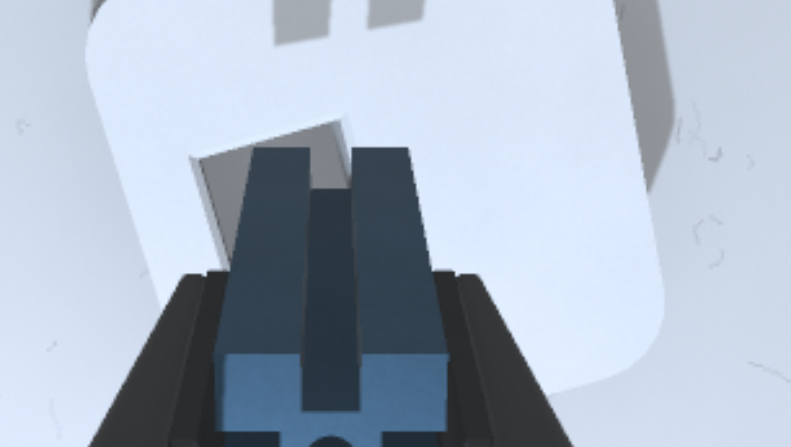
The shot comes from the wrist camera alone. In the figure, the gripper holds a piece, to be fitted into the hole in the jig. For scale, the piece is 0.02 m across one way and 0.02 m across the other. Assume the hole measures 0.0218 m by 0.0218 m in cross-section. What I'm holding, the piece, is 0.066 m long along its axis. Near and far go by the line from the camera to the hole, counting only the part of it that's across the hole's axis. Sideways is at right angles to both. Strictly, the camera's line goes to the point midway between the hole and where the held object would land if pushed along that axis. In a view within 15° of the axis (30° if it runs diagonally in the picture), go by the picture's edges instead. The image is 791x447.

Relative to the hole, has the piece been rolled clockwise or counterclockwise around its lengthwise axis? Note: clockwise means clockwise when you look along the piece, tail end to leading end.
Clockwise

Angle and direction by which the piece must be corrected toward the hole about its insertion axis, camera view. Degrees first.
14° counterclockwise

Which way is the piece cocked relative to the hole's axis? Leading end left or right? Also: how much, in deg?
8° right

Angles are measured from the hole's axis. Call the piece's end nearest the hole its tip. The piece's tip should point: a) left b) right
a

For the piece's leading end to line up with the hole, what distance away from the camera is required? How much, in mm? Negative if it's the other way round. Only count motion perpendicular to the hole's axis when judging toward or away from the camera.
4

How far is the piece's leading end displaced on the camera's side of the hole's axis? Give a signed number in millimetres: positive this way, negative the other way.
4

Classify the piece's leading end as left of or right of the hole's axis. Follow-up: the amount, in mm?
5 mm right

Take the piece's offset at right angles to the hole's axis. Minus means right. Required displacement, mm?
5 mm

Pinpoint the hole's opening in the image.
[288, 209]

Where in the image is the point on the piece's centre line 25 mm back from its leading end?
[330, 289]

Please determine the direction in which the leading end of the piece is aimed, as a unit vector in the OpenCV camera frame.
[0.00, -0.39, 0.92]

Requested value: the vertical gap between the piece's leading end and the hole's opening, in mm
26

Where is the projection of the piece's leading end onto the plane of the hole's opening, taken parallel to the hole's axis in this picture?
[307, 175]
